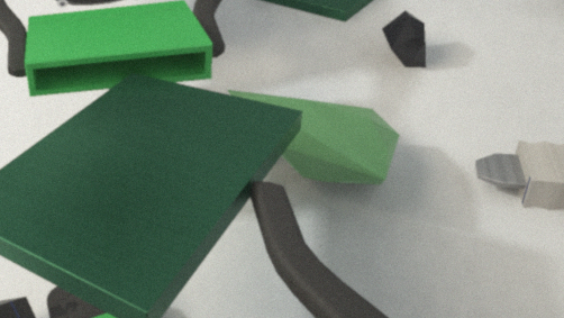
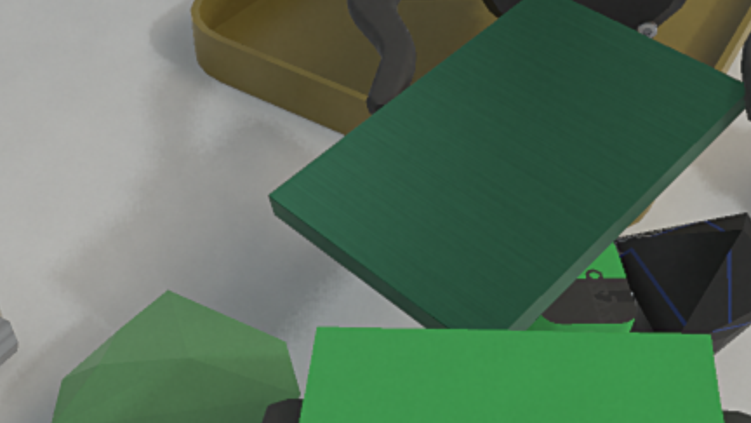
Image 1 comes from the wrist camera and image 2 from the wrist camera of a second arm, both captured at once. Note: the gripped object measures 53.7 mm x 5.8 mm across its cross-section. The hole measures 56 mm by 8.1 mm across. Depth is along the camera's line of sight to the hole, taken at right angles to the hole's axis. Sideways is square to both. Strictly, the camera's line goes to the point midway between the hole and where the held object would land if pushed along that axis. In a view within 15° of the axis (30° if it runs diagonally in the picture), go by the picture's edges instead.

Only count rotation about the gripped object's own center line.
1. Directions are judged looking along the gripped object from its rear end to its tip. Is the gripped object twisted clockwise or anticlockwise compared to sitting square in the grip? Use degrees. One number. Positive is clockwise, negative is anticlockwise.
-4.5

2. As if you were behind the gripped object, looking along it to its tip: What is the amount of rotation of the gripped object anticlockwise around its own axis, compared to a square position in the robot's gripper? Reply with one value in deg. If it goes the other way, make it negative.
4.5

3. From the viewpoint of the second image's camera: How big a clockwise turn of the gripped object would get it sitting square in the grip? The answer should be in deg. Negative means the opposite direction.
-4.5
